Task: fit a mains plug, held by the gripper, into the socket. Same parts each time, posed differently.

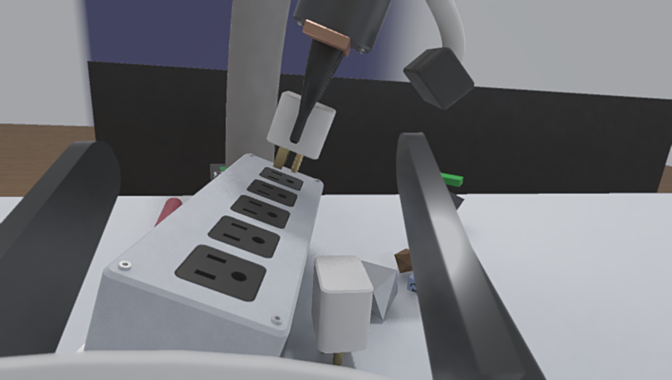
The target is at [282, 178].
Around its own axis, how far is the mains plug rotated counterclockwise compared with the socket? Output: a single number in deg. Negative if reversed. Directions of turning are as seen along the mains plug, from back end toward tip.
0
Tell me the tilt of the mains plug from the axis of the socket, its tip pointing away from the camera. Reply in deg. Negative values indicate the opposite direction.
0

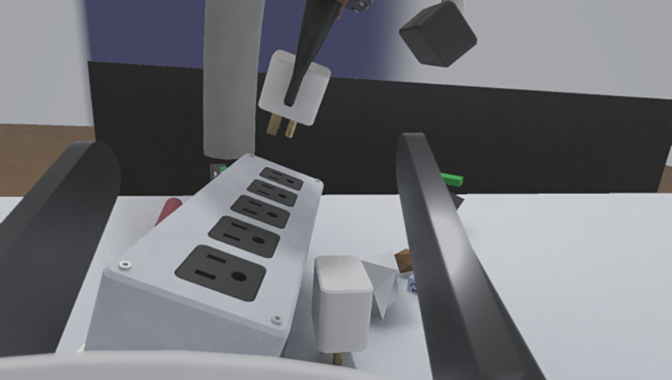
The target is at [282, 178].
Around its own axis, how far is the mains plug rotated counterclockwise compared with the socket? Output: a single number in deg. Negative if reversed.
4
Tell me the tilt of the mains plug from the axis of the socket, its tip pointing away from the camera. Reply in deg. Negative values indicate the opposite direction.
12

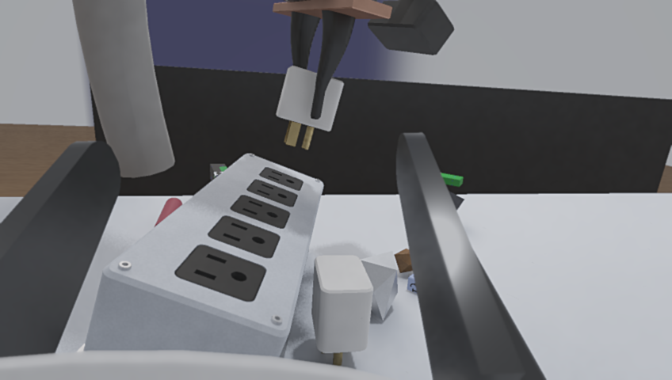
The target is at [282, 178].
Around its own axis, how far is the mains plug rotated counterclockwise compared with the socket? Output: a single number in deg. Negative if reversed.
12
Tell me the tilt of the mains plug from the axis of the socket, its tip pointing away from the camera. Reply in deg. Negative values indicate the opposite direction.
-8

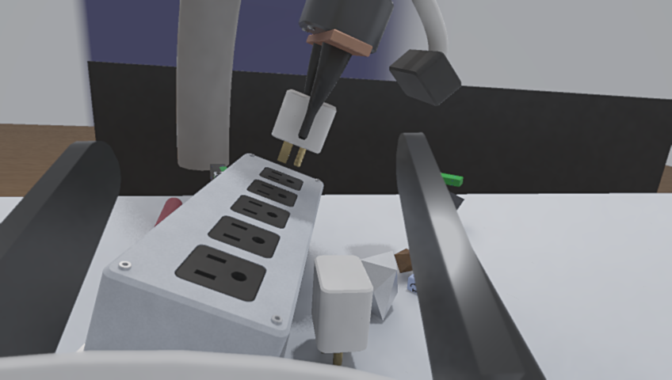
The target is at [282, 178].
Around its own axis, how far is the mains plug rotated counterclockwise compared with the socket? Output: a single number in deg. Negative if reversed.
2
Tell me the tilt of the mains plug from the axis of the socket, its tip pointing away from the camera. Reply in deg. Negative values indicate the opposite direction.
-2

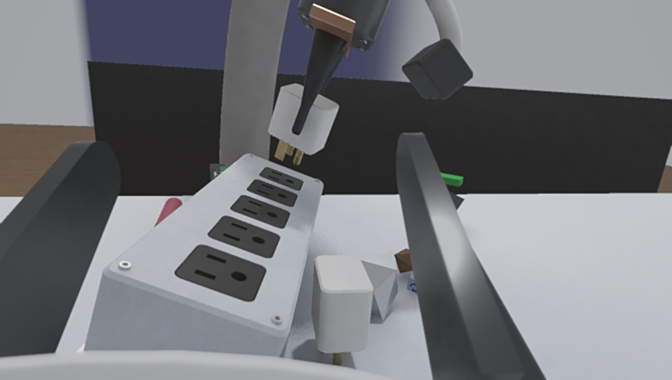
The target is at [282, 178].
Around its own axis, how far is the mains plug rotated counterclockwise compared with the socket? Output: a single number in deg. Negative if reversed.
-17
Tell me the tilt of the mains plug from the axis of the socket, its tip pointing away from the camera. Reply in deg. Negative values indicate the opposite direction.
12

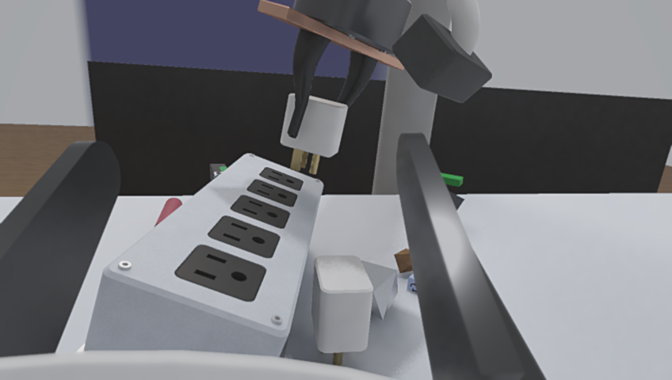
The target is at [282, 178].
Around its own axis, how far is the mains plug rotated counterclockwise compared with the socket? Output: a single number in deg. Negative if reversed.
-12
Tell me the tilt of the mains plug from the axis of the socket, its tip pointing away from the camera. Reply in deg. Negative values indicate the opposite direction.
0

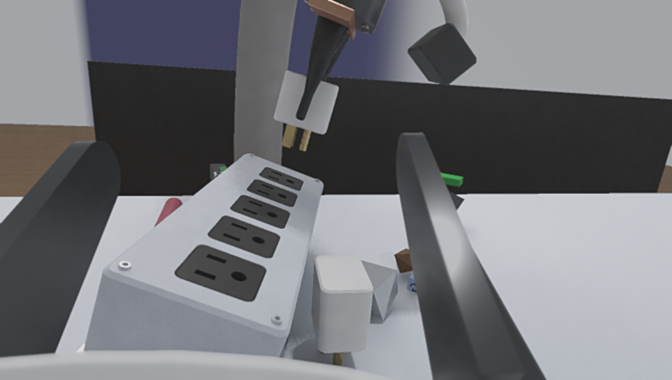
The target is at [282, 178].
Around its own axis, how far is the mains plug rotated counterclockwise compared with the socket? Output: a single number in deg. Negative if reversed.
-1
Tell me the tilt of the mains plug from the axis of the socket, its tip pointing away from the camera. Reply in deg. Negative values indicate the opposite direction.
-4

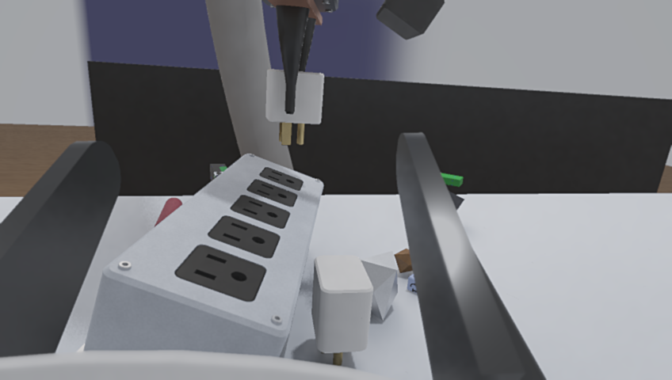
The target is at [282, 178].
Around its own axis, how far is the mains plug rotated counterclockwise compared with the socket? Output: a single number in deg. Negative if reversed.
17
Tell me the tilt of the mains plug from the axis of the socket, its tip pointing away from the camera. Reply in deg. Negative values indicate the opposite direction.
-2
